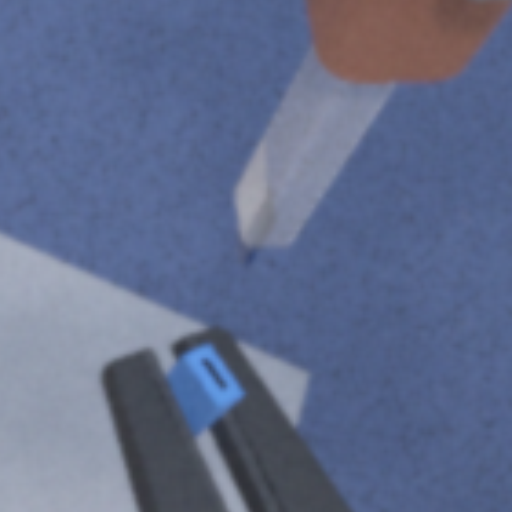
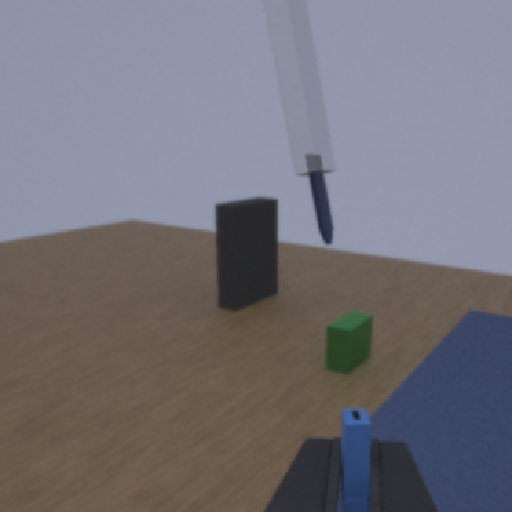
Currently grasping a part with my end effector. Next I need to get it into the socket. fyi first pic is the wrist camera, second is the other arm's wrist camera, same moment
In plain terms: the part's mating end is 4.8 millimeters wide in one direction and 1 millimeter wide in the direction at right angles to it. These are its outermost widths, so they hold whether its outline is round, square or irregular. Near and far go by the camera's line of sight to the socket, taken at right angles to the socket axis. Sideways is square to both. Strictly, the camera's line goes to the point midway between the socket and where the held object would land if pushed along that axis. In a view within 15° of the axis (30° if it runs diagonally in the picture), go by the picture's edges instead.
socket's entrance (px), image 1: [214, 373]
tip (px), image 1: [238, 255]
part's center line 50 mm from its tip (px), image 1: [362, 49]
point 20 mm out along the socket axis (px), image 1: [273, 314]
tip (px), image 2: [329, 244]
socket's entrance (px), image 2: [356, 415]
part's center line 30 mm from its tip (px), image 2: [296, 64]
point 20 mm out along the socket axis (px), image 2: [358, 300]
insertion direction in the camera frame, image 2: [-0.03, 0.99, 0.16]
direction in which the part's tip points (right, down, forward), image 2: [0.17, 0.97, 0.18]
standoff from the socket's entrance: 29.0 mm
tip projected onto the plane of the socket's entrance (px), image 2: [326, 404]
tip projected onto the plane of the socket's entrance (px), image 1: [157, 347]
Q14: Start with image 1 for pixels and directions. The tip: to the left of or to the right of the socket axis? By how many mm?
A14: left, 7.5 mm
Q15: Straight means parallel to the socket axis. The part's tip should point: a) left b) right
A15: a
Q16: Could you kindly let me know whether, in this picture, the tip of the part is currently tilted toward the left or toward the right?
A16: The tip is tilted toward the right.
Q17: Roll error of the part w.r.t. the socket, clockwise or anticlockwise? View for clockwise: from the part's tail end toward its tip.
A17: clockwise
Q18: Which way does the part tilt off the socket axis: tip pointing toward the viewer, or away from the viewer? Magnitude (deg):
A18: away, 11 degrees
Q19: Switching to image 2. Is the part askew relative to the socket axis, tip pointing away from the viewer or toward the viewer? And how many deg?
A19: away, 1 degree
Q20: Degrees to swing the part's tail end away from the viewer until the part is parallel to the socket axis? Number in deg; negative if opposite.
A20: +1
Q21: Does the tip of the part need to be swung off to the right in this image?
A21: No.
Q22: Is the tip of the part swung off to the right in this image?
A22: Yes.
